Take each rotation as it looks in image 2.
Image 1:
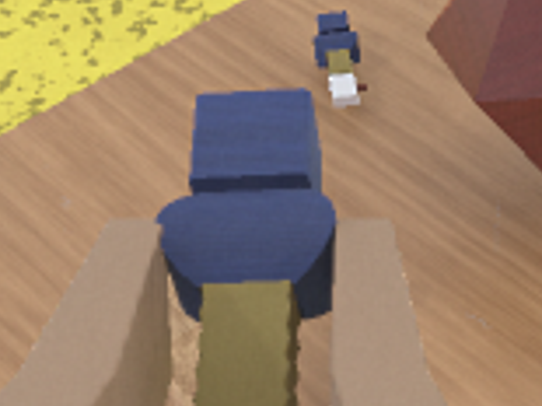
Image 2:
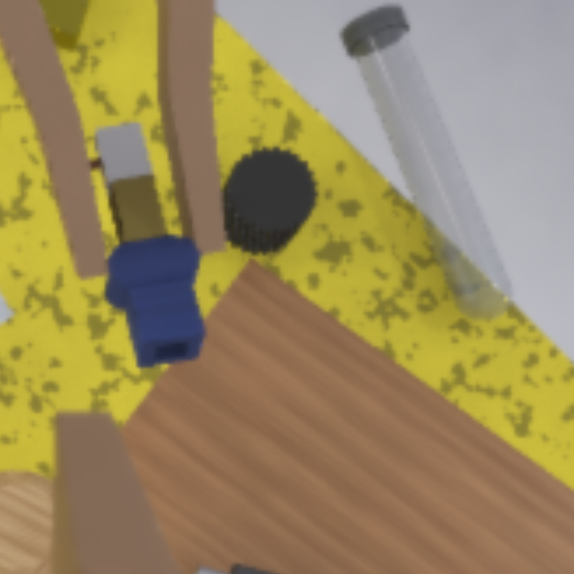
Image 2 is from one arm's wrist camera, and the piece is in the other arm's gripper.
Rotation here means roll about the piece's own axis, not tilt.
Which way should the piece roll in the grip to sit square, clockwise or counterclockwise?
counterclockwise
